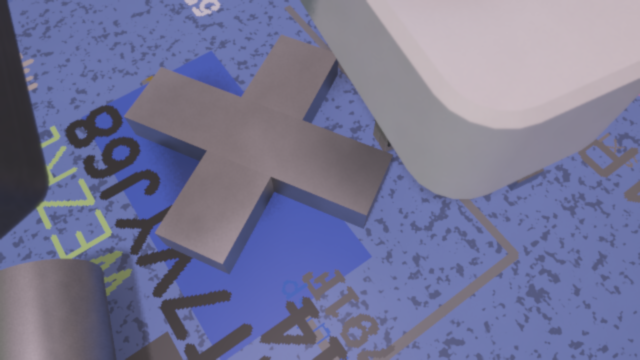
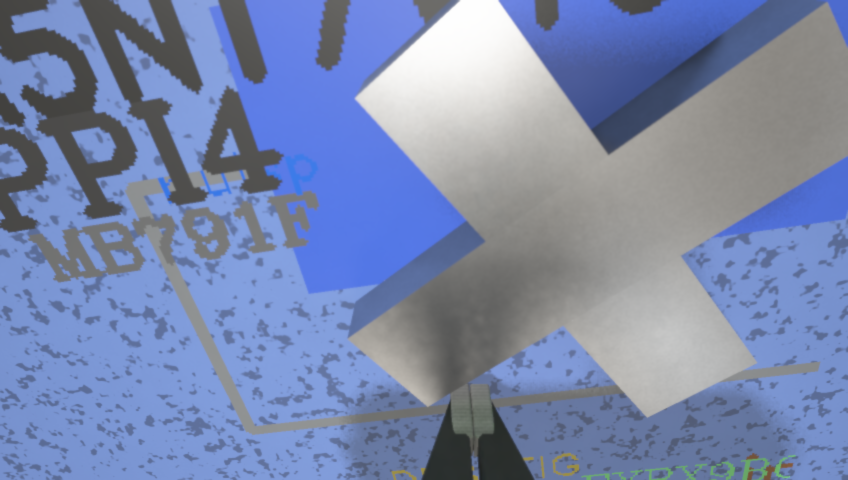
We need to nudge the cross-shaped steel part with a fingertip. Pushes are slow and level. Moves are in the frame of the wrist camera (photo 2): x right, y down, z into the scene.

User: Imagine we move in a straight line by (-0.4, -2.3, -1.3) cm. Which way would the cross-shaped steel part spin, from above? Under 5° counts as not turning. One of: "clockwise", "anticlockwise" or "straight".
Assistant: clockwise
